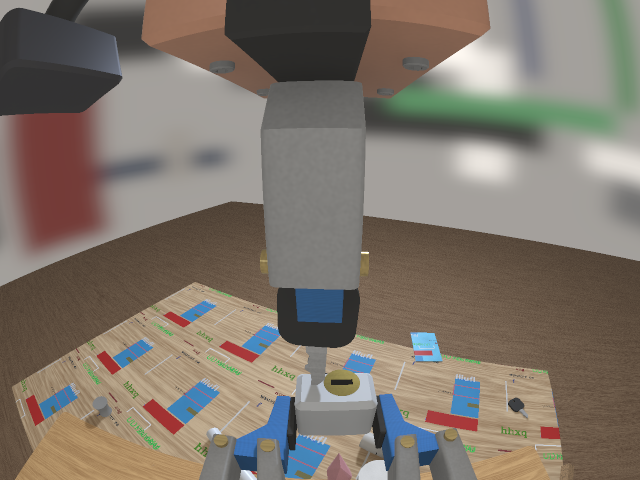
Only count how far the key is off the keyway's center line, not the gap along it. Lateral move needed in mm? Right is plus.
9.8 mm
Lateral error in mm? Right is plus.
-9.8 mm
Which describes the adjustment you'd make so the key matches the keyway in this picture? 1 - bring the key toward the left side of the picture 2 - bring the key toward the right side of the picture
2
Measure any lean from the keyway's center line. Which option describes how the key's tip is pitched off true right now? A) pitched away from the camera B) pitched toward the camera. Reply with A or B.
B
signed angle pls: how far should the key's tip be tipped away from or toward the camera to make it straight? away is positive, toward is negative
+2.5°
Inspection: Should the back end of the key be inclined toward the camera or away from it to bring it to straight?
The back end should be inclined 2.5° toward the camera.
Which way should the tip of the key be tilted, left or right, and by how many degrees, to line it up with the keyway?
Right, 2.4 degrees
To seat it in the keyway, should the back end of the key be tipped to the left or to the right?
left
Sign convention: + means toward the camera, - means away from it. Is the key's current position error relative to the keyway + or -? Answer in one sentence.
The error is +.
